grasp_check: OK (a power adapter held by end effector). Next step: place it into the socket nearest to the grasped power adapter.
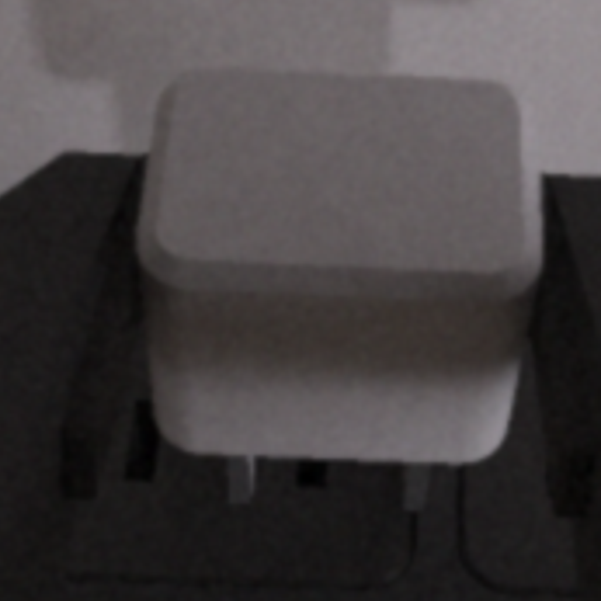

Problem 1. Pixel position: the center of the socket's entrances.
(229, 442)

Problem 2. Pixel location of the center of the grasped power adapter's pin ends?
(329, 468)

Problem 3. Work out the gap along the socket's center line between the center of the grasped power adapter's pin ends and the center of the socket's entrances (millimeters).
0.5

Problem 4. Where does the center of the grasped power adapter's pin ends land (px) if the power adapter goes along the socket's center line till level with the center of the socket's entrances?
(328, 472)

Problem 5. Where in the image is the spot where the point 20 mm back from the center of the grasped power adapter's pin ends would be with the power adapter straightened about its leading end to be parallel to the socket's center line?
(336, 299)

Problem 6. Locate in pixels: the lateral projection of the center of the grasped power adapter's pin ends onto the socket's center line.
(229, 438)

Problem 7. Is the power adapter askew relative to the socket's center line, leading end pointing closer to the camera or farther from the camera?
Farther

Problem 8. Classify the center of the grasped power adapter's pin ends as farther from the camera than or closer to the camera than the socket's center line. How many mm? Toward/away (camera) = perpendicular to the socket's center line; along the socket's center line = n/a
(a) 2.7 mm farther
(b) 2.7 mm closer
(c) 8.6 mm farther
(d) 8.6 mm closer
b

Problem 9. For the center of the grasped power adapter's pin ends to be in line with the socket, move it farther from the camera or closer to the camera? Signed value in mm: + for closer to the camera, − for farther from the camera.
-2.7
